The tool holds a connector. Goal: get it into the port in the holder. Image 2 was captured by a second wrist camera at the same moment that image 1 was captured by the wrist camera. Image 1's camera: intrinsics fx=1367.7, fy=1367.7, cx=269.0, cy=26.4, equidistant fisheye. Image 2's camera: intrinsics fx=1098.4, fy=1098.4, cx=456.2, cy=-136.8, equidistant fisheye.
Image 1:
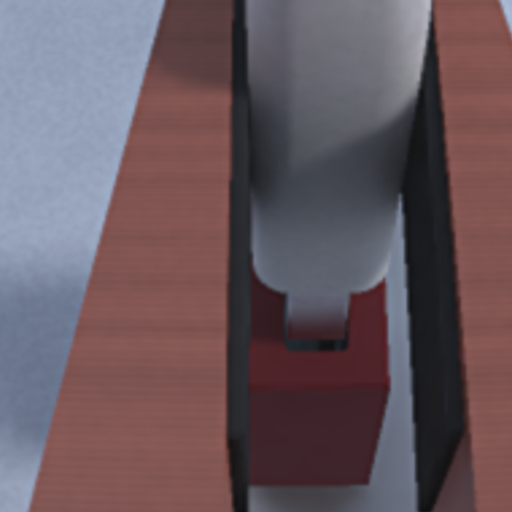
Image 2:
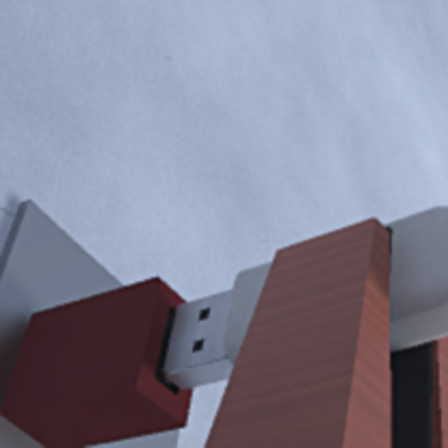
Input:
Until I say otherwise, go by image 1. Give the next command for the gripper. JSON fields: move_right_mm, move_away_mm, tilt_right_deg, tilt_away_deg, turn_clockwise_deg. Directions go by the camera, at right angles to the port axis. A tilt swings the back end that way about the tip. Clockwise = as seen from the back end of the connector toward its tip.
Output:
{"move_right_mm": 0.1, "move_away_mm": -0.2, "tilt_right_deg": 0, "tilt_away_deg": 0, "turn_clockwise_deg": 0}
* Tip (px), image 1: (314, 271)
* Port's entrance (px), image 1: (315, 279)
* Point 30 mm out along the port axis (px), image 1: (330, 69)
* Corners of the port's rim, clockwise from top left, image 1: (283, 210), (345, 210), (349, 351), (284, 351)
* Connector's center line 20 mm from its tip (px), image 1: (323, 143)
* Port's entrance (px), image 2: (173, 350)
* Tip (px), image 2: (179, 347)
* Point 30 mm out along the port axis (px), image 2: (357, 297)
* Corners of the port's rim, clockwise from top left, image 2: (170, 304), (192, 323), (177, 396), (154, 378)
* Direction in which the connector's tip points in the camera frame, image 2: [-0.88, 0.41, 0.25]
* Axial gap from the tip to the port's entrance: 1.0 mm
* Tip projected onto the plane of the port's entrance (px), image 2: (173, 348)
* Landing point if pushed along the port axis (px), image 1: (314, 277)
